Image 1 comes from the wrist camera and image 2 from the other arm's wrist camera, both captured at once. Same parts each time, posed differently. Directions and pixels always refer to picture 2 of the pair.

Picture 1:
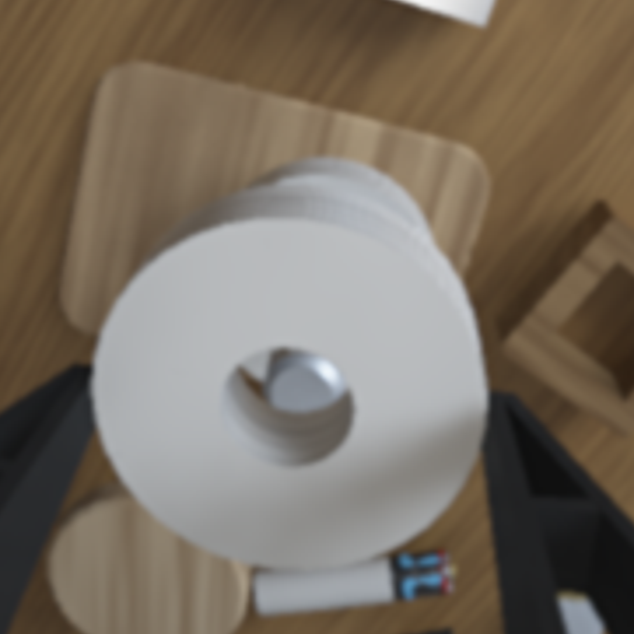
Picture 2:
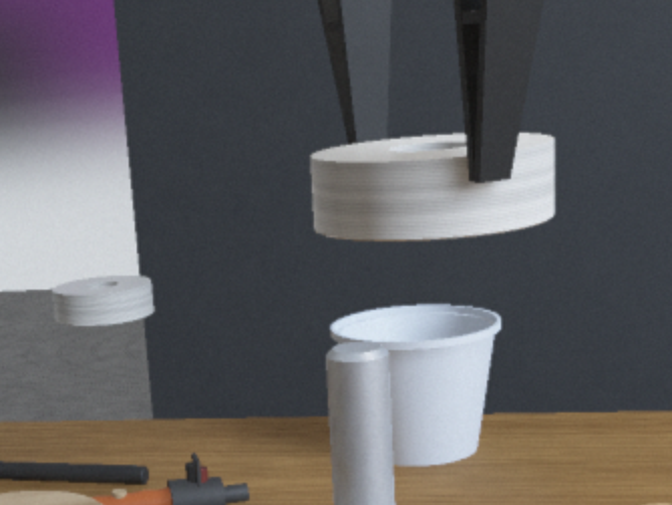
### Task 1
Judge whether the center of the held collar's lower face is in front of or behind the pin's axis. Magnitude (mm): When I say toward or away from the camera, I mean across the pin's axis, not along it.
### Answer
Behind, 6.7 mm
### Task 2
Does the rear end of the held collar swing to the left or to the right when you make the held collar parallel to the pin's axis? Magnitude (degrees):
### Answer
0°
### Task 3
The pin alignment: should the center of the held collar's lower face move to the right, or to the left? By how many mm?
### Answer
Left, 14.9 mm
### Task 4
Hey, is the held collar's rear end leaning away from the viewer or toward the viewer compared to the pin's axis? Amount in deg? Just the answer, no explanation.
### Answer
0°
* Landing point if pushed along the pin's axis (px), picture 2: (435, 335)
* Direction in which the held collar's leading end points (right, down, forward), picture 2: [0.09, 0.95, 0.30]
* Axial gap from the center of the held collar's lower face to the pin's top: 22.0 mm

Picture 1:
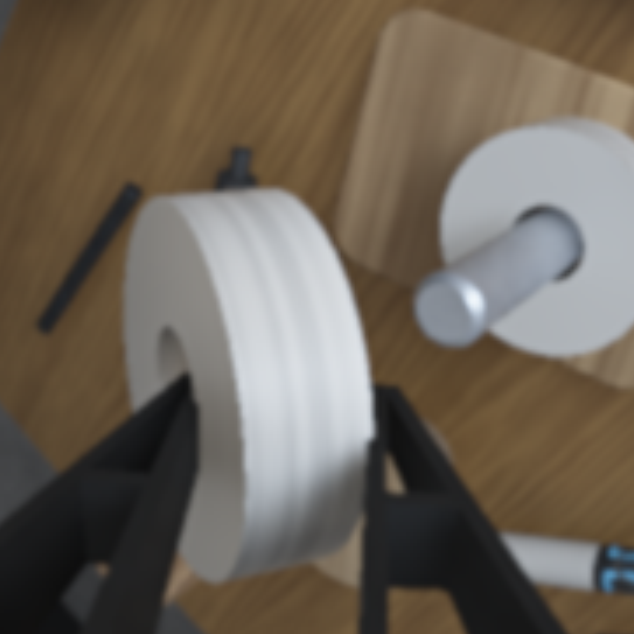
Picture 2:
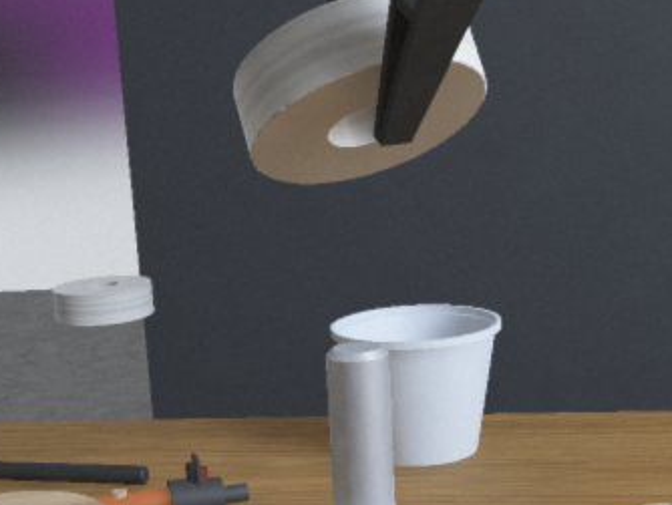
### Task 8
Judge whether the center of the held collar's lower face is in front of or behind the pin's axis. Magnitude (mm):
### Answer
Behind, 3.0 mm
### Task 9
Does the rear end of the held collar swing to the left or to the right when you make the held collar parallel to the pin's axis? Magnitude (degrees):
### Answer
Right, 13°
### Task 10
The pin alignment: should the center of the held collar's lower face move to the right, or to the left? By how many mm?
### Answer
Left, 3.9 mm
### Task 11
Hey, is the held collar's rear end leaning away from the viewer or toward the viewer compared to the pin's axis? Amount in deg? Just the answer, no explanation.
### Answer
Away, 30°
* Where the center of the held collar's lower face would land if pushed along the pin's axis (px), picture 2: (377, 342)
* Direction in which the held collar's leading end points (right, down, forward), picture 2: [0.22, 0.95, -0.23]
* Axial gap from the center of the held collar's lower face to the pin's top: 40.6 mm

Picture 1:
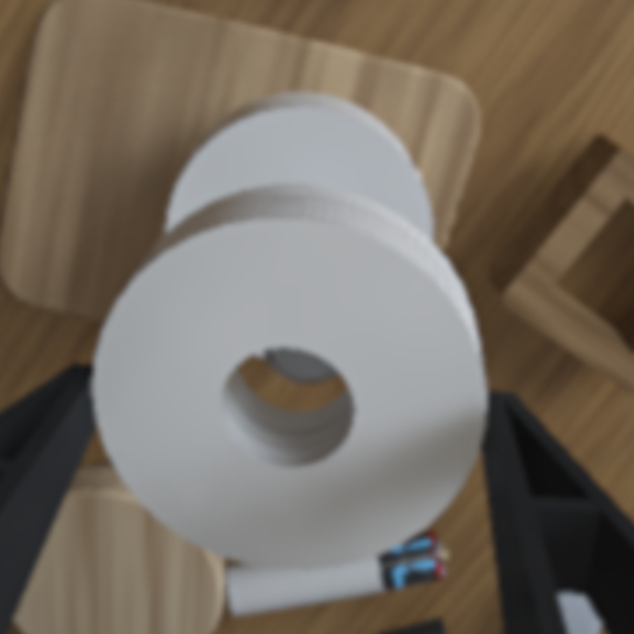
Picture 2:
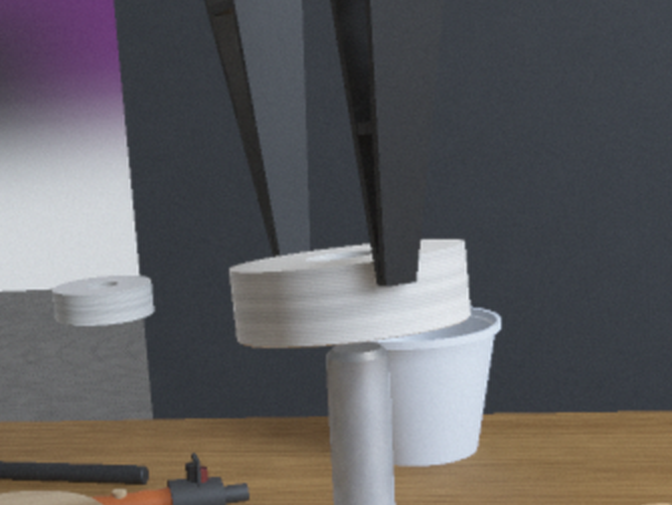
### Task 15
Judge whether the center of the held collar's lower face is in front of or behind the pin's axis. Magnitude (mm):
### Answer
Behind, 1.5 mm
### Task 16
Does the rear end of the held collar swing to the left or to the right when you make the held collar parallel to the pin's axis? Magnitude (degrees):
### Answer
Right, 3°
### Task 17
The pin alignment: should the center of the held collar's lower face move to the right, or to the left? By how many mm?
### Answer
Right, 0.7 mm
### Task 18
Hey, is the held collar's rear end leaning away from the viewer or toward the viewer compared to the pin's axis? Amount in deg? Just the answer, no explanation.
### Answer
Away, 5°
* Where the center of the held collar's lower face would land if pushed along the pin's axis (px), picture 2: (353, 345)
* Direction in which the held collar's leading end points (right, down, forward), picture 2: [0.13, 0.97, 0.21]
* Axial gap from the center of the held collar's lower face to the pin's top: 3.6 mm

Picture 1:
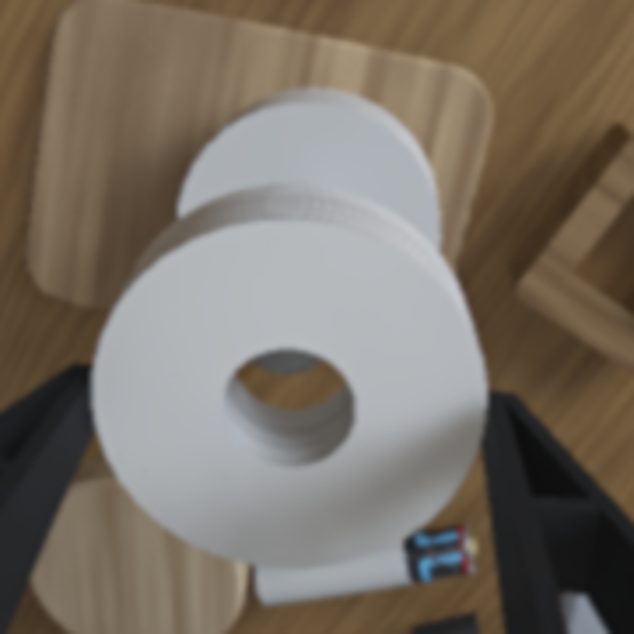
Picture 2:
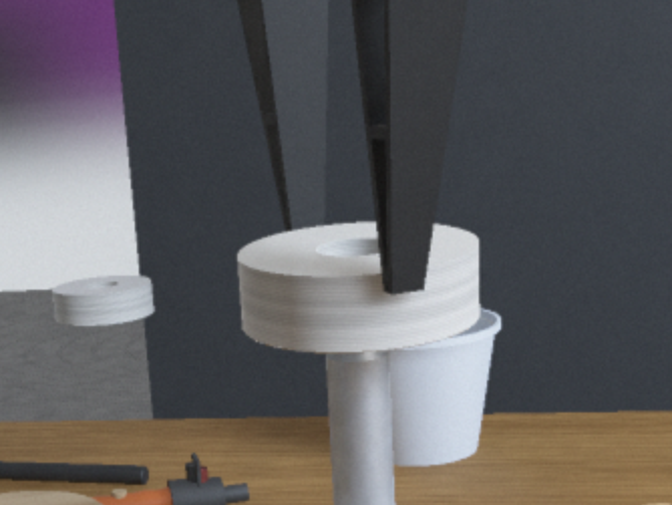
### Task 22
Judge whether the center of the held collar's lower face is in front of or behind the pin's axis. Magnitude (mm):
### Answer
In front, 1.4 mm
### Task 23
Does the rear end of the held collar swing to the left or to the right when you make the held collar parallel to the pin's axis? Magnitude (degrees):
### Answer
0°
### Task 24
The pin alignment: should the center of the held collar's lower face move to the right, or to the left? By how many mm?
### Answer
Left, 0.7 mm
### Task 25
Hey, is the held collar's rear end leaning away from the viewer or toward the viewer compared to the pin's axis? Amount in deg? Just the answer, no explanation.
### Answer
Toward, 3°
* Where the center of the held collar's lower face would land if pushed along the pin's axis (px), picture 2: (360, 348)
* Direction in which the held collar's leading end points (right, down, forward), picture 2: [0.09, 0.93, 0.36]
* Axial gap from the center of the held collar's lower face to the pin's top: 5.7 mm

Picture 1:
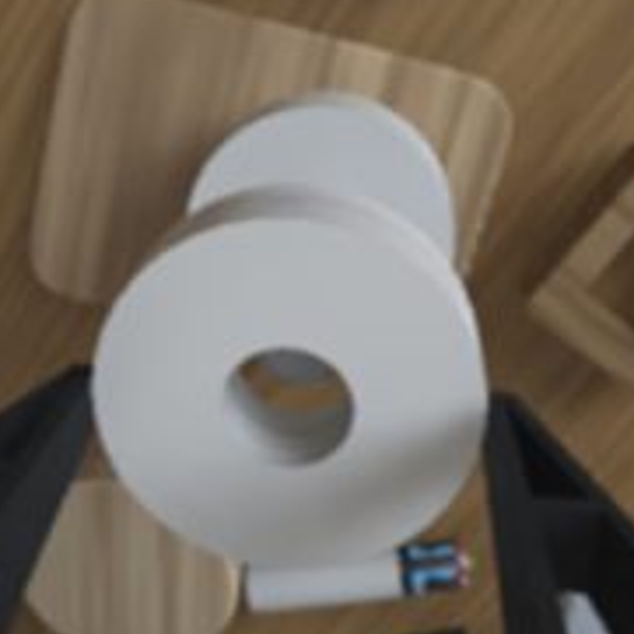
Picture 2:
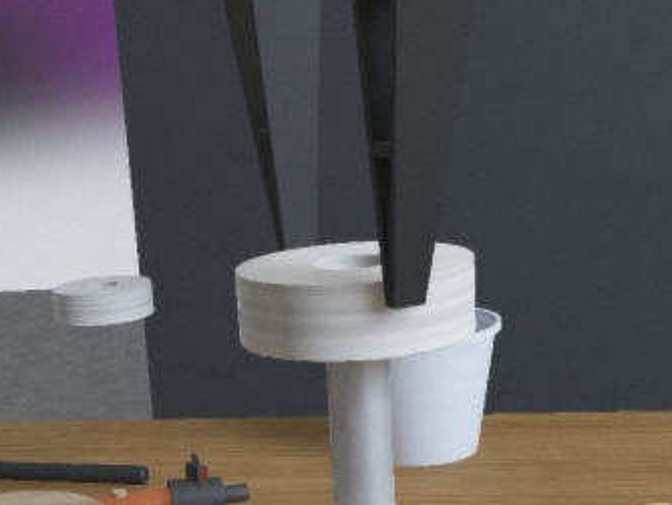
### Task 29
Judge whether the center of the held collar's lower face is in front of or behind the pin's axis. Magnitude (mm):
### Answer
0.0 mm
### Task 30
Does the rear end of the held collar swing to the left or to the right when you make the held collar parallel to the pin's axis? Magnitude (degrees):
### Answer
0°
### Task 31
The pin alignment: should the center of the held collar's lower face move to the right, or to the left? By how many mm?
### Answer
0.0 mm
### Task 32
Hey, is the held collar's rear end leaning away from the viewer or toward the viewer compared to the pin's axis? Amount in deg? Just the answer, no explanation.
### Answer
0°
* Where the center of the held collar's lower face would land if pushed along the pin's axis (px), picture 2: (356, 347)
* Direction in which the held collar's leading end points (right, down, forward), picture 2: [0.09, 0.95, 0.30]
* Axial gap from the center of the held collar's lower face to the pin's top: 2.7 mm

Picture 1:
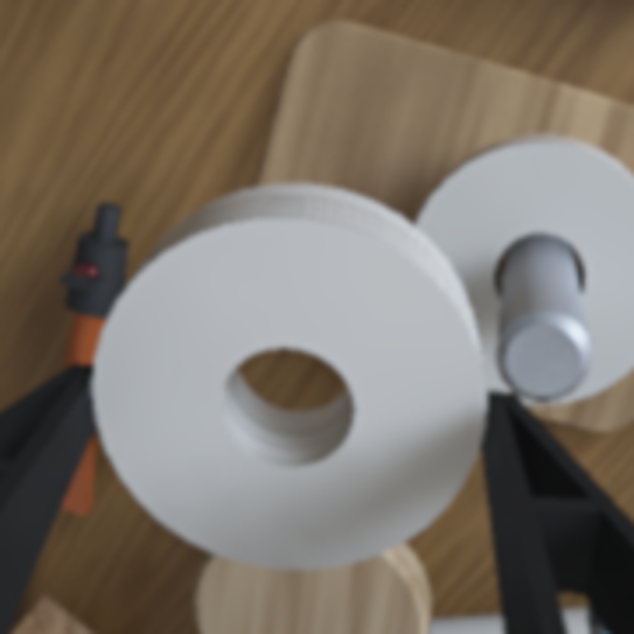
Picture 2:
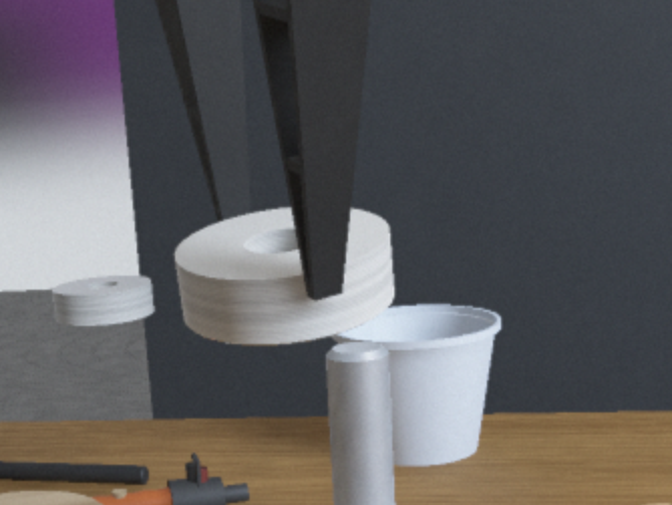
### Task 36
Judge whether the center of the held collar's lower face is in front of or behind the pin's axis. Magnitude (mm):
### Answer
Behind, 27.0 mm
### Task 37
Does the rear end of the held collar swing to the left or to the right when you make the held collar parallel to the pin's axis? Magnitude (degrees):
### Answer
Right, 3°
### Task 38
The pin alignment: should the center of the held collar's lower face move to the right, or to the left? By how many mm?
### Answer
Right, 13.2 mm
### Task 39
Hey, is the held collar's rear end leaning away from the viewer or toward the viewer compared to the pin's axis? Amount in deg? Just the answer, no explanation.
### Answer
Toward, 10°
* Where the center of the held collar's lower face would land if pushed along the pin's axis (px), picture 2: (289, 321)
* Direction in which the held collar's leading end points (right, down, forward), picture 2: [0.15, 0.88, 0.45]
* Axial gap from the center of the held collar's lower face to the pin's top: 3.9 mm
